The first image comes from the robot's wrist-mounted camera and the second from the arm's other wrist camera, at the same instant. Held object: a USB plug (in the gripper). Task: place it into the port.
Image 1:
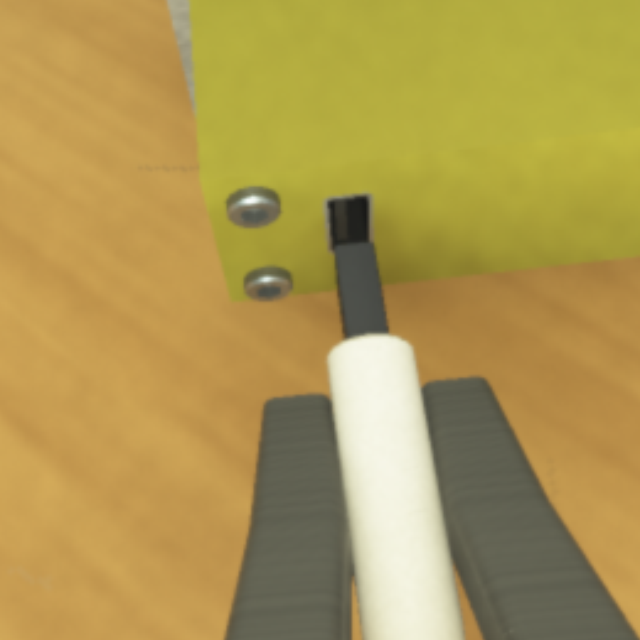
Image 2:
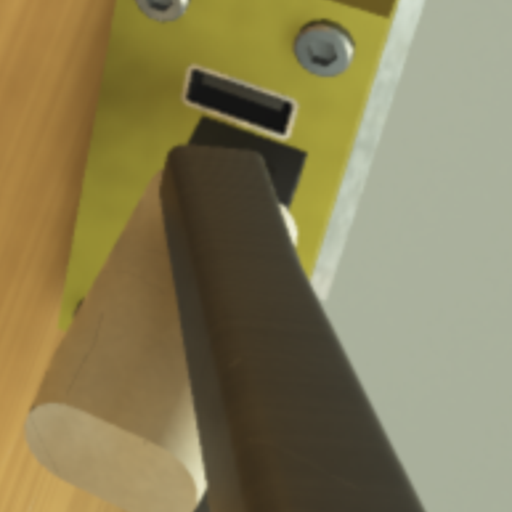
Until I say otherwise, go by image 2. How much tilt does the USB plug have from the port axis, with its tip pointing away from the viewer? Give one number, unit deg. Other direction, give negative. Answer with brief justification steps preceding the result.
If it were straight, the USB plug would be seen about 37° from end-on
It's seen about 36° from end-on
Its back end leans 37 - 36 = 1° toward the viewer, so its tip points away from the viewer
So: 1

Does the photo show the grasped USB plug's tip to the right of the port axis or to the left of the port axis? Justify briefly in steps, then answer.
Tip at (250, 147), port at (238, 101)
Gap along the axis ≈ 8.2 mm
Pushed straight in, it lands at (268, 109)
Its miss has a component of 30.8 px to the right
Scale that way ≈ 8.85 px/mm
Offset = 30.8 / 8.85 = 3.5 mm
So: right
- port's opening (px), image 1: (349, 224)
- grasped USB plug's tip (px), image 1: (354, 269)
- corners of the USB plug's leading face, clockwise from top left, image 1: (333, 244), (373, 239), (375, 292), (337, 296)
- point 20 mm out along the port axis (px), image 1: (373, 377)
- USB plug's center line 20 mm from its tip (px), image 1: (380, 436)
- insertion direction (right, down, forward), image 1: [-0.05, -0.80, 0.60]
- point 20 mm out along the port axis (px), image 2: (186, 199)
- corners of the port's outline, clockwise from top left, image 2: (192, 67), (294, 103), (285, 136), (184, 100)
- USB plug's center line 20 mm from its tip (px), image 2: (199, 261)
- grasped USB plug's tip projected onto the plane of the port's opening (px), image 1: (345, 209)
